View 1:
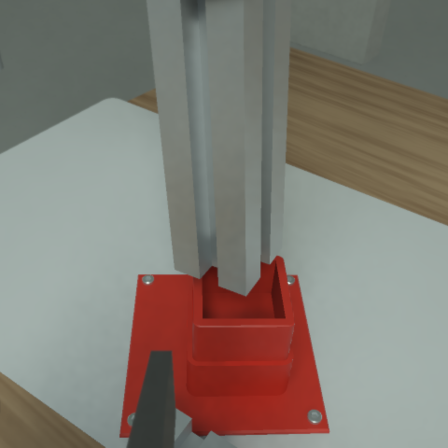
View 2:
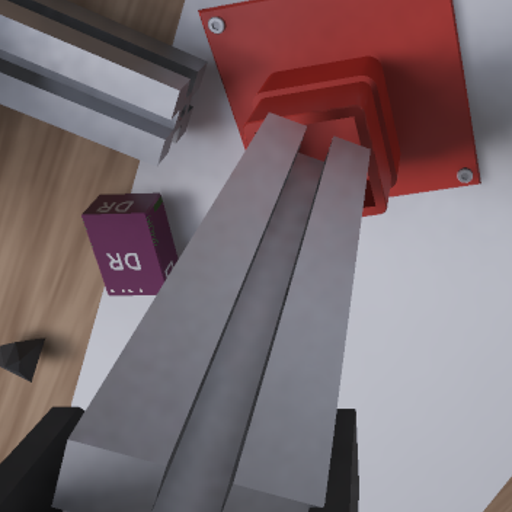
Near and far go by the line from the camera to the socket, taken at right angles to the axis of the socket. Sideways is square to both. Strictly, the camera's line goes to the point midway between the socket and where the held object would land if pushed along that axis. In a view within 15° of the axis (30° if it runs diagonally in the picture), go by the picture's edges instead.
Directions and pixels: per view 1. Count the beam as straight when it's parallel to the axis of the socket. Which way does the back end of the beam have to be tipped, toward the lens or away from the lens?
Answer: Toward the lens

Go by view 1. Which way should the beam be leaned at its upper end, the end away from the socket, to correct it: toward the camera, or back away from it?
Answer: Toward the camera

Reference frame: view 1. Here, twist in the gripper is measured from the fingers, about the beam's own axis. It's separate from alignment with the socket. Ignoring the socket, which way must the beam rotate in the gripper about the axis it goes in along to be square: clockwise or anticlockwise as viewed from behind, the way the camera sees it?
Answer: anticlockwise

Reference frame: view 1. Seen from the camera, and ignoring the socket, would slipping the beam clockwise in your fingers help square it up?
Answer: No

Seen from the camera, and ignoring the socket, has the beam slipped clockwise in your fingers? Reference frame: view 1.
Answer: Yes

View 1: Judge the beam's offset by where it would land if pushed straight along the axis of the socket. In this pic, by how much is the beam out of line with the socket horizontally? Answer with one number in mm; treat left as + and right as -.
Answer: +5.7 mm

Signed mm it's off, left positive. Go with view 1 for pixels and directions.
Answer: 5.7 mm

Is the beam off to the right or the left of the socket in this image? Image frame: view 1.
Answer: The left

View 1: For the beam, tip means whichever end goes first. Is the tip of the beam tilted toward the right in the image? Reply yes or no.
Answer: yes

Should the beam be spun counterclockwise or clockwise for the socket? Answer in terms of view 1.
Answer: Counterclockwise

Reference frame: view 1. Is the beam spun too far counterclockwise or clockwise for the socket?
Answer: Clockwise
